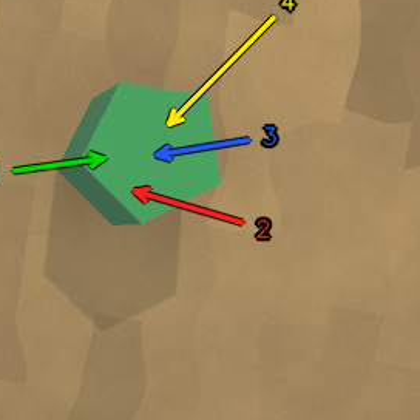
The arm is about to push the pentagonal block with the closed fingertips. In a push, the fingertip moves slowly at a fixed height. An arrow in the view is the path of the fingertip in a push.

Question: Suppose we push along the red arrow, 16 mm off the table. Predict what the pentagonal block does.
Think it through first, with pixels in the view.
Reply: The push goes from (241, 222) to (135, 191).
In the view, it goes mostly left.
The center of mass is at (137, 154). Projected to the push's height, it's at (141, 153).
The push's line passes below the center of mass.
Pushing left, below the center of mass, turns it clockwise.
Answer: It slides, and turns clockwise by about 30° (seen from above).
